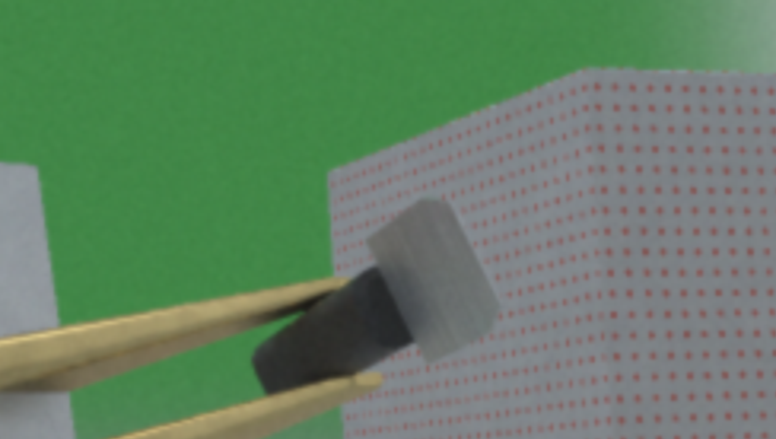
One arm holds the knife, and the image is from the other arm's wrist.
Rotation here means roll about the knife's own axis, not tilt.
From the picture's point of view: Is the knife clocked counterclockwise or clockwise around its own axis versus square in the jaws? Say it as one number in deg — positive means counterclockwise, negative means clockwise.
17.6

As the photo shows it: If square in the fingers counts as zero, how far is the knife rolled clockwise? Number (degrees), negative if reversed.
-17.6
